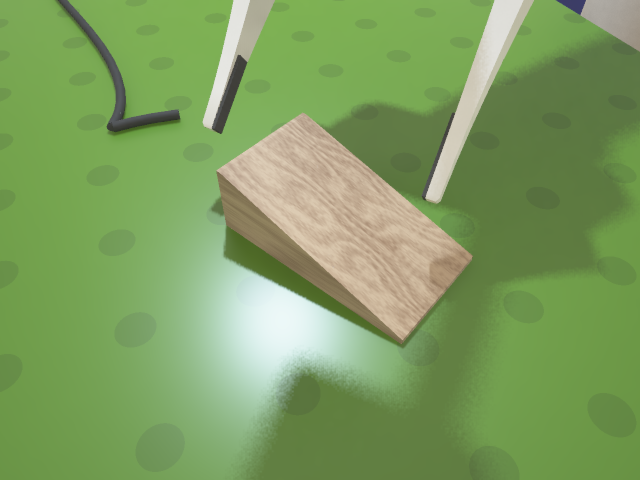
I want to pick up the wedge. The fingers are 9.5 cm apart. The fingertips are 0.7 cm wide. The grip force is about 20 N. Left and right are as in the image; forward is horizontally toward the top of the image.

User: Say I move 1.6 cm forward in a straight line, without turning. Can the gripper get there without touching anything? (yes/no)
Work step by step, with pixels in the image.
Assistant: Path of the gripper's tip: (313, 163) to (314, 139)
Height above the table: 3.2 cm to 3.2 cm
Nothing is in the way.
Answer: yes
